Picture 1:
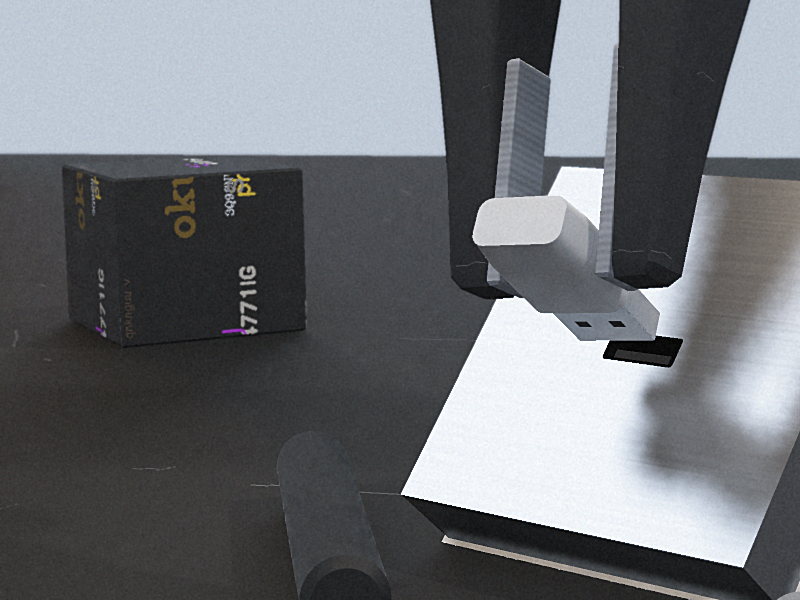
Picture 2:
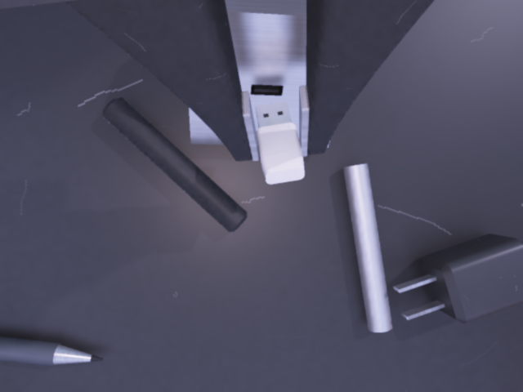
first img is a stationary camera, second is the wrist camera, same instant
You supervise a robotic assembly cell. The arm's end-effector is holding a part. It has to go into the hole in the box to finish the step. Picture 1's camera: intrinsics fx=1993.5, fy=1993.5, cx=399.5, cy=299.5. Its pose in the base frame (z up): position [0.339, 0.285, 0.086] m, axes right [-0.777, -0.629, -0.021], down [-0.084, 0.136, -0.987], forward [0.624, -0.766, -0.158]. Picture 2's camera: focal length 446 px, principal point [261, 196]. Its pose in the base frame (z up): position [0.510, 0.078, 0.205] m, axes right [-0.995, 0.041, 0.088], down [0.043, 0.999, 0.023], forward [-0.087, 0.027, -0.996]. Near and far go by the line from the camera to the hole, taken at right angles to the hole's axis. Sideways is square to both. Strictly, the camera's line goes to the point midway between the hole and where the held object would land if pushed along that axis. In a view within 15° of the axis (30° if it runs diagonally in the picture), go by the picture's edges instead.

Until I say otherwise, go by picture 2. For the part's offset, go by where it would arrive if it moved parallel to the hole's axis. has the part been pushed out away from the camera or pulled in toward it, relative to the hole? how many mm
pushed out away from the camera, 1.7 mm
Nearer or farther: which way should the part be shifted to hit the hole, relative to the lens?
Nearer
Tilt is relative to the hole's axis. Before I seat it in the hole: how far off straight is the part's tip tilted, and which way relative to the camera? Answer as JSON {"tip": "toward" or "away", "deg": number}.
{"tip": "toward", "deg": 7}
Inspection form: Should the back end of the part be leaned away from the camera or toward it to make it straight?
The back end should be leaned 7° toward the camera.
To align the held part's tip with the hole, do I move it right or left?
Left
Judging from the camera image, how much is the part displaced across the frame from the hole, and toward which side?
1.1 mm toward the right
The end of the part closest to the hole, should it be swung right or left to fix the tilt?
It should be swung right.
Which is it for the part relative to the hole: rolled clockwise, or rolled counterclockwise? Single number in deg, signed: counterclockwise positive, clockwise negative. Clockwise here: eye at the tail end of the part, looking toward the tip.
+10
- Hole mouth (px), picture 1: [642, 348]
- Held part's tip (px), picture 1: [619, 327]
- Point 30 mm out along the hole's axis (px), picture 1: [543, 231]
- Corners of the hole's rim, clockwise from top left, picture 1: [614, 330], [684, 339], [671, 368], [601, 358]
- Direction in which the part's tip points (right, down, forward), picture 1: [0.49, 0.44, 0.75]
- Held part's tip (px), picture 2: [271, 107]
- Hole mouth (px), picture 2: [266, 90]
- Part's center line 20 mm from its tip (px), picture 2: [279, 148]
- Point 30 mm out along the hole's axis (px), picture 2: [271, 144]
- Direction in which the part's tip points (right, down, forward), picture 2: [-0.13, -0.83, 0.54]
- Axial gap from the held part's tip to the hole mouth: 8.4 mm
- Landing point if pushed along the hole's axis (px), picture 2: [270, 93]
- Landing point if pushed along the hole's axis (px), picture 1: [646, 358]
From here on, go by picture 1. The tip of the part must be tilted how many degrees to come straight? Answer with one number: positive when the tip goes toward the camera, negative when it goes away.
+8°
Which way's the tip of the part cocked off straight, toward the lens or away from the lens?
Away
